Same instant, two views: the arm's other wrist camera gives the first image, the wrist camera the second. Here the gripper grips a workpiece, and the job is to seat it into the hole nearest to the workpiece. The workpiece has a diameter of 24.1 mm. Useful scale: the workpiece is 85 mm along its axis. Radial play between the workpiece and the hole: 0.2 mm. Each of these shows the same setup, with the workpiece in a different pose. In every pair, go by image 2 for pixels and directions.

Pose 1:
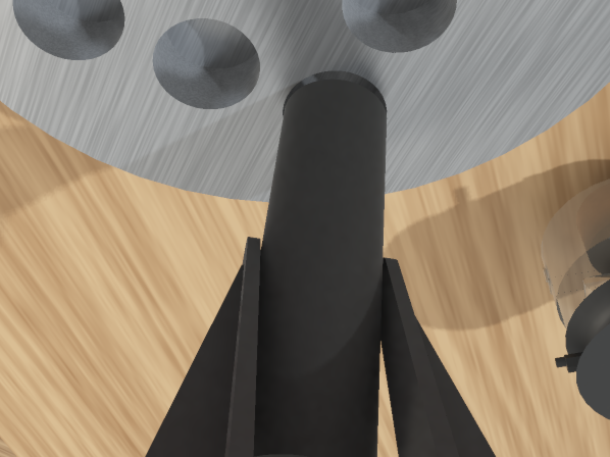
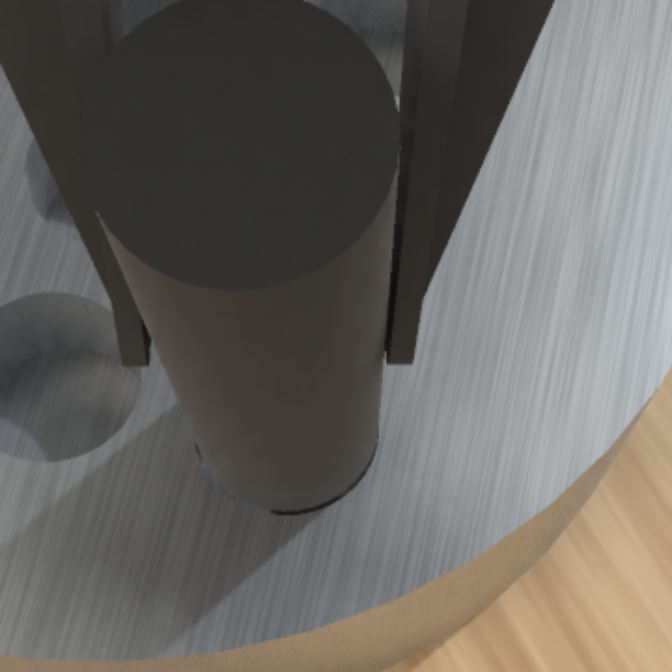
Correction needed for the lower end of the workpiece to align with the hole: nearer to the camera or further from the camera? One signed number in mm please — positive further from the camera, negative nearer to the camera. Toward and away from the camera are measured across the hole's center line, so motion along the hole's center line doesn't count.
-0.1

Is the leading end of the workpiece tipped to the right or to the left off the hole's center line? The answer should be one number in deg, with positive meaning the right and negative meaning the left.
3

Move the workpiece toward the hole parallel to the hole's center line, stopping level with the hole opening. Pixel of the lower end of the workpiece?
(286,426)

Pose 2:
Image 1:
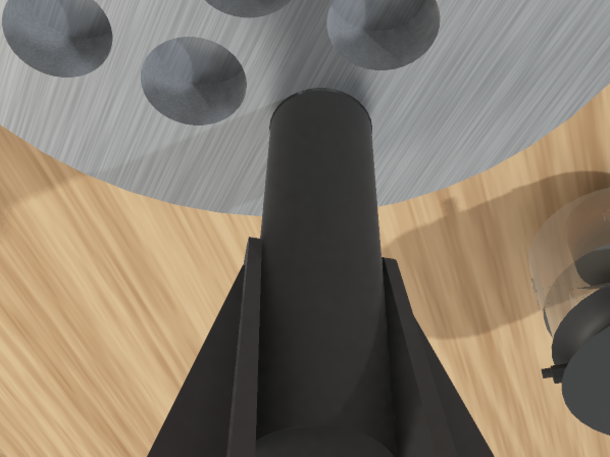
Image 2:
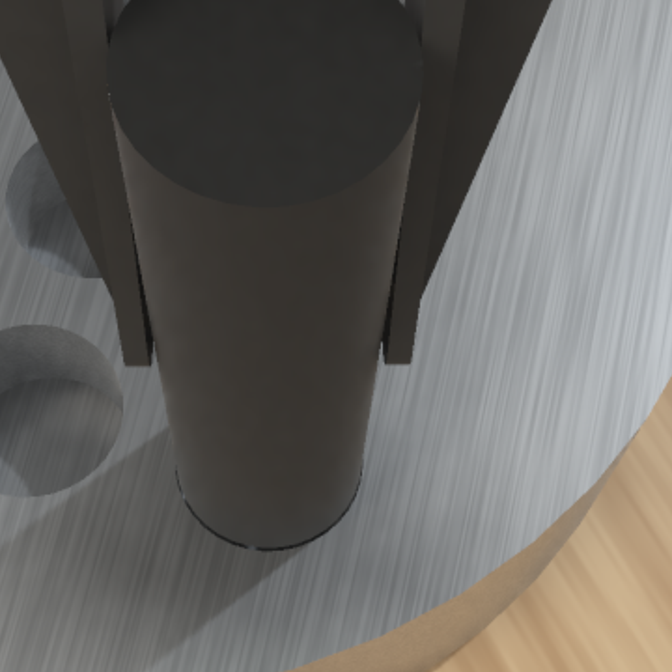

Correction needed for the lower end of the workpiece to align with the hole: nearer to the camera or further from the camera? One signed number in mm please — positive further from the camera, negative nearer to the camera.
0.0

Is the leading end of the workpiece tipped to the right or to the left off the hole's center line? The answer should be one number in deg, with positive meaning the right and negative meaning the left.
0

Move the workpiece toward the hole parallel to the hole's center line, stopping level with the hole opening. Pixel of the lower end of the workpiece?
(269,461)

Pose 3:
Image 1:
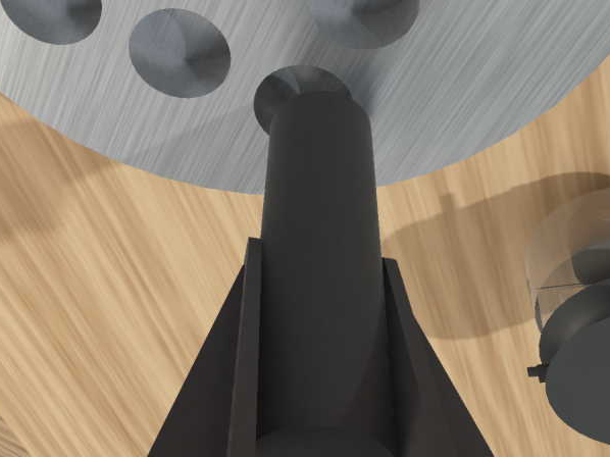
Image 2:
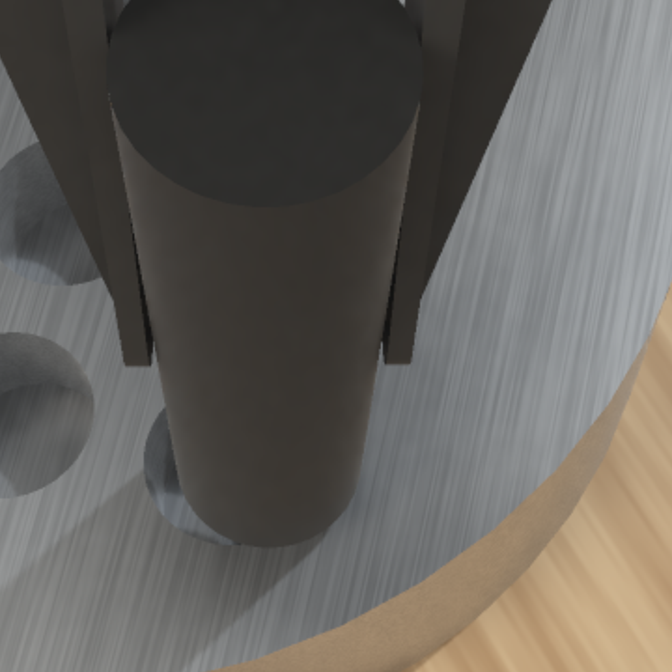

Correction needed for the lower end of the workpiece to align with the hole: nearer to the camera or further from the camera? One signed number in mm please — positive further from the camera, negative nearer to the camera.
3.5

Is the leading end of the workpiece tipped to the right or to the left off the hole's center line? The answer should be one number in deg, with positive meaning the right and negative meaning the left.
-4

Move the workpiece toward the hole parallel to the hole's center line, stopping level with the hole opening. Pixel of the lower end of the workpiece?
(272,472)
